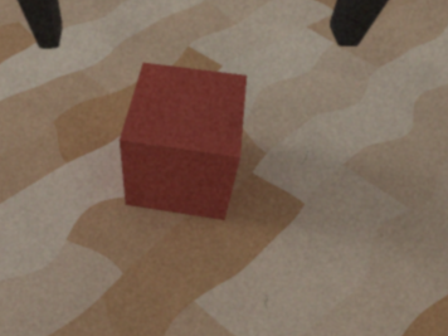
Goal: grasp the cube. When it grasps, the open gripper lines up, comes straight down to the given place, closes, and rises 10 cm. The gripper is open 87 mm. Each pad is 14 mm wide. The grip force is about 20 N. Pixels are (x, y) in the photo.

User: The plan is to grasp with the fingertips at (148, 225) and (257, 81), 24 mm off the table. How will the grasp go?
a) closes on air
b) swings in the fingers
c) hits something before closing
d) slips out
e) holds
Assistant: e
